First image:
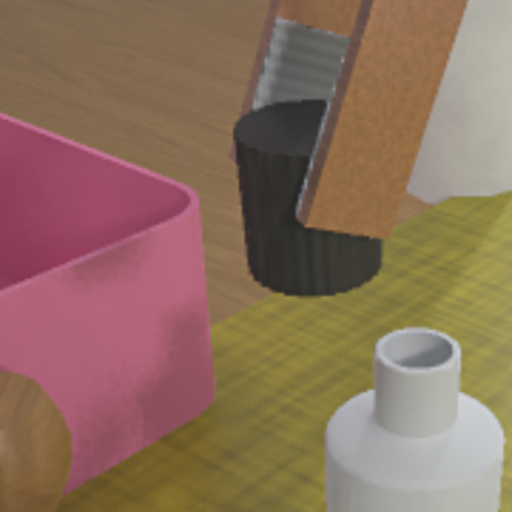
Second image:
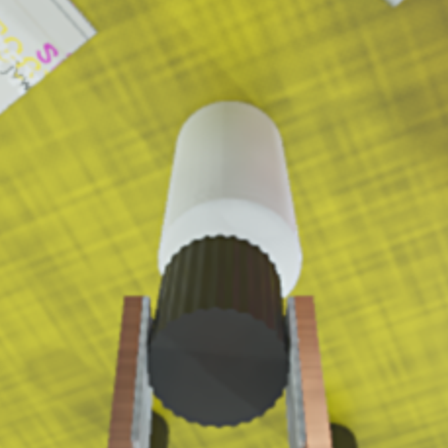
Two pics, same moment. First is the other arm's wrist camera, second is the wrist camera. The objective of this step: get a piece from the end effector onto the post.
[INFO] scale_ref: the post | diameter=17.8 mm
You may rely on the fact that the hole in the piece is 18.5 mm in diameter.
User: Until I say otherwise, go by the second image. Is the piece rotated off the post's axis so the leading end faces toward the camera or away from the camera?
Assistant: Away

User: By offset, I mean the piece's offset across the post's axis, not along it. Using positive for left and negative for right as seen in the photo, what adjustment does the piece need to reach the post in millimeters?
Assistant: -2.0 mm

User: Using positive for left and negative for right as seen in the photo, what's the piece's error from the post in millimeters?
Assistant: +2.0 mm

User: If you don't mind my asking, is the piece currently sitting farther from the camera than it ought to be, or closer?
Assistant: closer

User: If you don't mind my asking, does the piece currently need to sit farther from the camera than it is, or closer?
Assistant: farther
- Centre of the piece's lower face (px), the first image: (315, 262)
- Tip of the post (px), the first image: (417, 349)
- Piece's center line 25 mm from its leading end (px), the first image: (306, 132)
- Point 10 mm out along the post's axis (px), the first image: (419, 306)
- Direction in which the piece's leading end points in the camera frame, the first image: [-0.01, 0.82, 0.57]
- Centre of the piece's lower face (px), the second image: (221, 288)
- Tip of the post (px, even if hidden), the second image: (230, 308)
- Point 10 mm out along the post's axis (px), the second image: (230, 333)
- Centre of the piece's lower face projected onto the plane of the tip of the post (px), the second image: (222, 224)
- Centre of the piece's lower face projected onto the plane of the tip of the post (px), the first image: (318, 382)
